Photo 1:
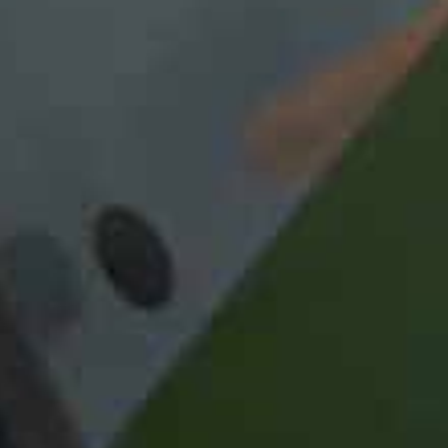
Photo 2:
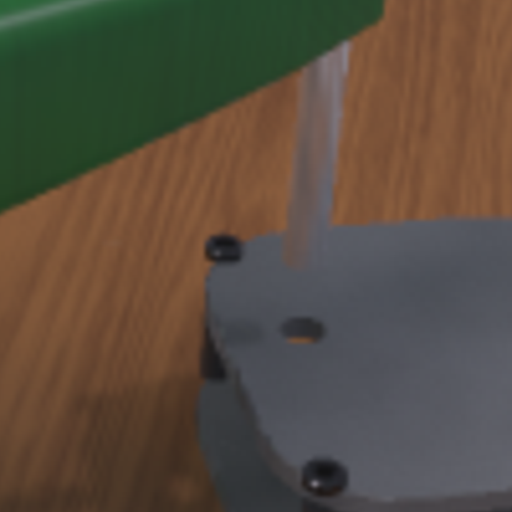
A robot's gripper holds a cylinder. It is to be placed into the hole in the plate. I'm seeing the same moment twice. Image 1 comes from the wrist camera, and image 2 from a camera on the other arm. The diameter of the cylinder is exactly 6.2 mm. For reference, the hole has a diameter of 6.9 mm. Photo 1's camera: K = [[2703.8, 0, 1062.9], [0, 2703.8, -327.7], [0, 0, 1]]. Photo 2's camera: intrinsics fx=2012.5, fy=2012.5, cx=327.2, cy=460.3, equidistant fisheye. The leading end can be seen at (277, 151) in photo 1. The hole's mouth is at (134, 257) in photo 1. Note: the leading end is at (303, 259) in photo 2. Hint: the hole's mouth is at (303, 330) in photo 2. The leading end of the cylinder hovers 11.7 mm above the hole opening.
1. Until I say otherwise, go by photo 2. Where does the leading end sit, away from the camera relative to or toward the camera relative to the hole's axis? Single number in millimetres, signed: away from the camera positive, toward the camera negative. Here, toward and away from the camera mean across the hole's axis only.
1.0
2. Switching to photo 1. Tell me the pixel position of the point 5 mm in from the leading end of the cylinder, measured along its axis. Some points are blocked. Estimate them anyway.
(346, 112)
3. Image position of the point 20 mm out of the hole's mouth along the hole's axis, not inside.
(407, 104)
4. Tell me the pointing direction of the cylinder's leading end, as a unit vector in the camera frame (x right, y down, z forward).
[-0.86, 0.48, 0.18]
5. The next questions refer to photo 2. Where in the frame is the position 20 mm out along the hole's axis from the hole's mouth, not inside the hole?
(315, 215)
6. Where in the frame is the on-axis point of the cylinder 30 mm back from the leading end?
(323, 76)
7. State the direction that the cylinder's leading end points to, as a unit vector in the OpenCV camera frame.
[-0.10, 0.77, 0.63]
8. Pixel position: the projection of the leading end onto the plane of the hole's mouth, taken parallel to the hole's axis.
(296, 325)
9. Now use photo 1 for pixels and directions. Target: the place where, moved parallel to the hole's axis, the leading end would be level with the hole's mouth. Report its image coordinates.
(119, 240)
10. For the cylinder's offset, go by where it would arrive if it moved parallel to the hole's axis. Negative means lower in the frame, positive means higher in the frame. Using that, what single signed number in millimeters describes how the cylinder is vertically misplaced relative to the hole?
+1.3 mm
